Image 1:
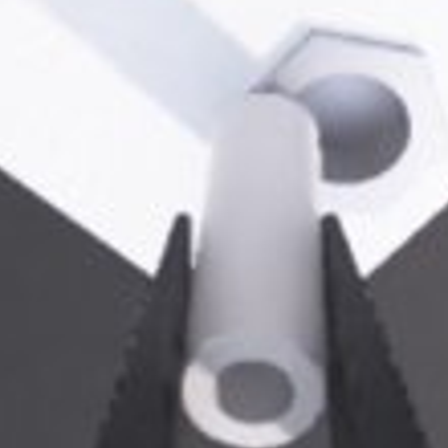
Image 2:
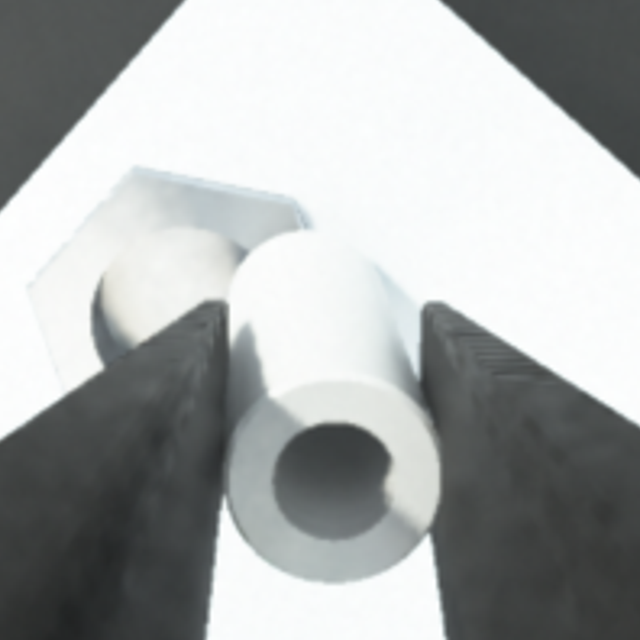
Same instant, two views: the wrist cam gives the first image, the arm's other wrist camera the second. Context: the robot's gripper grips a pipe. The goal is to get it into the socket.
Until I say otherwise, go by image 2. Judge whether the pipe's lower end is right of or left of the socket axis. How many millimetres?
Right, 12.0 mm
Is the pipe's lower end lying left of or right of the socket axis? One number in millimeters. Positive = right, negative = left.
12.0
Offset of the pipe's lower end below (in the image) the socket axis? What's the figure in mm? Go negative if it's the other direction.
-1.5
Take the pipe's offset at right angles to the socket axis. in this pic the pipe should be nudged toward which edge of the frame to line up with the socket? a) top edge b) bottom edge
b
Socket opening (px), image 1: [346, 129]
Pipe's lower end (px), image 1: [264, 139]
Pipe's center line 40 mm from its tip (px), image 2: [328, 443]
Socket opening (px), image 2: [185, 322]
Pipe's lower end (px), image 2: [307, 309]
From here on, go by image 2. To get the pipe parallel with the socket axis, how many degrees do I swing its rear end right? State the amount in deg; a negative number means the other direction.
-2
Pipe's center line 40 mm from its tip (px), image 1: [255, 337]
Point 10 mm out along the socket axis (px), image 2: [179, 349]
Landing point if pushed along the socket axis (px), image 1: [264, 138]
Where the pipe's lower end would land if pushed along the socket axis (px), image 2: [307, 308]
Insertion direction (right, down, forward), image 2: [0.02, -0.16, 0.99]
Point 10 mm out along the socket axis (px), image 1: [352, 169]
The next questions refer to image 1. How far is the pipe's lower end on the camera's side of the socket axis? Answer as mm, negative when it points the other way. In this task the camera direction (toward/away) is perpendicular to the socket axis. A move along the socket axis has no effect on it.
-0.5
